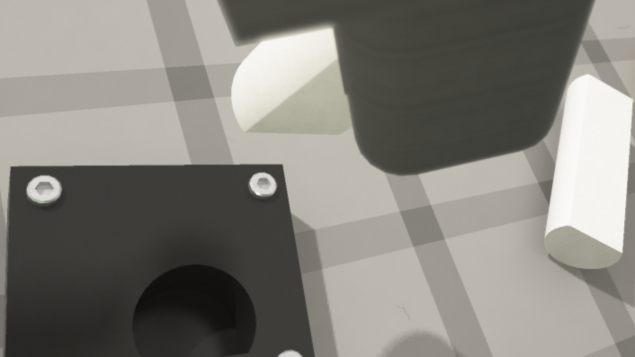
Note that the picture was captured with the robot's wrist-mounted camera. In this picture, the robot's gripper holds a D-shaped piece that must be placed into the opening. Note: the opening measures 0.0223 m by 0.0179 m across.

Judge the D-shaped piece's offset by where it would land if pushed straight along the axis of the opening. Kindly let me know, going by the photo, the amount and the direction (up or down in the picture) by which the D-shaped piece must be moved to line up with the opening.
Down, 26.0 mm
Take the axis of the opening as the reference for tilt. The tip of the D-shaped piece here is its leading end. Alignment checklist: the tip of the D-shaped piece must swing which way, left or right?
right
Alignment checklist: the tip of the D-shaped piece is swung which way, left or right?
left
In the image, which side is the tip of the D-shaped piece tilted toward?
Left
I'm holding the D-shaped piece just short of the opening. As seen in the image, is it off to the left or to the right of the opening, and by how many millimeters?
To the right, 2.6 mm
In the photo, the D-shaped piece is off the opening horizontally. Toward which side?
The right side
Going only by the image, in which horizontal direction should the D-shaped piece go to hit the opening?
Leftward
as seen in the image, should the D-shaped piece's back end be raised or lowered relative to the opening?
it should be raised.
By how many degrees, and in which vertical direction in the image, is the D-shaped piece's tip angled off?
14° up
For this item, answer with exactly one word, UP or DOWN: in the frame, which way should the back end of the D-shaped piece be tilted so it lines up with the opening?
UP
